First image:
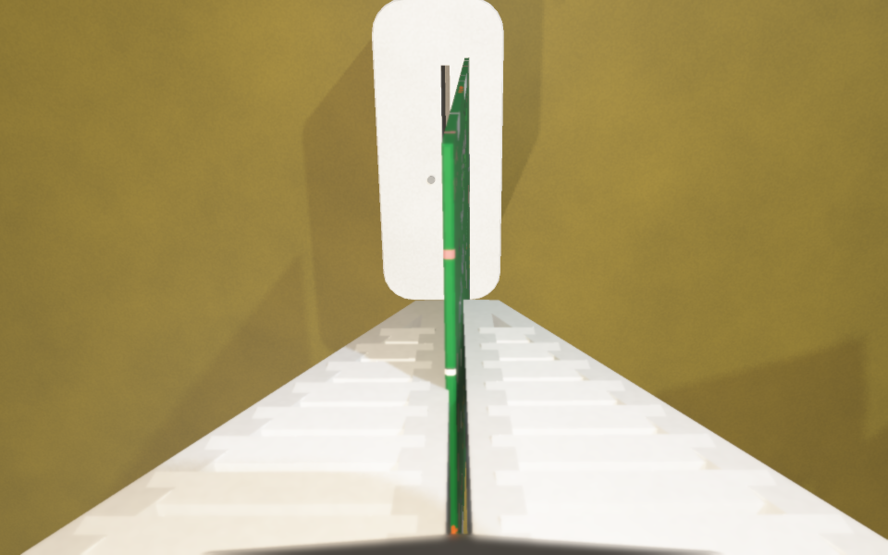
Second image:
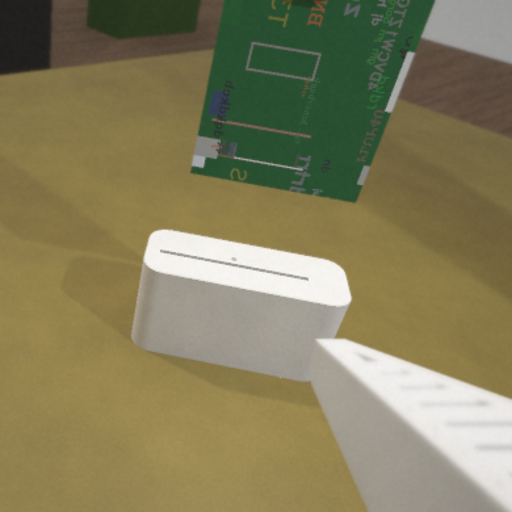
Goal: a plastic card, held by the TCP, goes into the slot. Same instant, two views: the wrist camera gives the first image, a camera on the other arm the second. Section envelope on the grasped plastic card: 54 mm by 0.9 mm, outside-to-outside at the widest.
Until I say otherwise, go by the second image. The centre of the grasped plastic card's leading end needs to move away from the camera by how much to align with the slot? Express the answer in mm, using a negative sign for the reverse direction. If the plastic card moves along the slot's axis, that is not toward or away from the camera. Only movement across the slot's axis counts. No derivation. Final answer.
4
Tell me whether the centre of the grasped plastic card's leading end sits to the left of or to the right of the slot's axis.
right
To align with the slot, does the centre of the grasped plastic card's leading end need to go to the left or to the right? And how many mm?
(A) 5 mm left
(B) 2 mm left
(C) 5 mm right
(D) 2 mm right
A
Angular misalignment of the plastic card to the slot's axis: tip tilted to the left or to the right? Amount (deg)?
0 degrees
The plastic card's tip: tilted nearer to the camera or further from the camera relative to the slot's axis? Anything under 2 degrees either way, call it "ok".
ok
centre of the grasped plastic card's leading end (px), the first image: x=467, y=196
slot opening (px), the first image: x=446, y=179
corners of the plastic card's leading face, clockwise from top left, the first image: x=464, y=65, x=469, y=65, x=470, y=312, x=465, y=312
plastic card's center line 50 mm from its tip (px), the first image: x=461, y=292
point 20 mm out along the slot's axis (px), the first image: x=444, y=200
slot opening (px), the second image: x=233, y=264
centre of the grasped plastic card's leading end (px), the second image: x=272, y=187
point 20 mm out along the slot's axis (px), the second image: x=247, y=217
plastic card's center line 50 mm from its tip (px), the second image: x=321, y=18
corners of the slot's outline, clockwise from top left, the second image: x=161, y=249, x=307, y=277, x=307, y=280, x=160, y=252
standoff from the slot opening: 34 mm
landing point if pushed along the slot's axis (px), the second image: x=246, y=274
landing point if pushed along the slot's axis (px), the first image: x=467, y=160
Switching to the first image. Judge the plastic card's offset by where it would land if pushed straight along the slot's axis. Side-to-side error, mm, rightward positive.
5 mm
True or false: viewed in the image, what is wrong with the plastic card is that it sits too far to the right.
True
